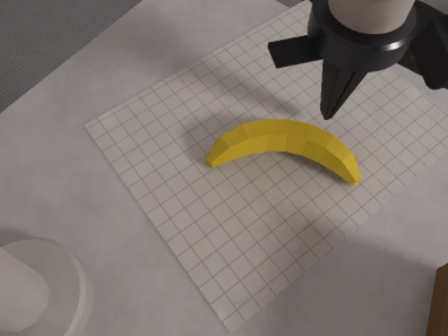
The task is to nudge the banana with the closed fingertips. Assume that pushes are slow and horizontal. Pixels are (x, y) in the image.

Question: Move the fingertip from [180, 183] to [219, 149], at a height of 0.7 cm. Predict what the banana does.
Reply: It slides, and turns clockwise by about 10° (seen from above).
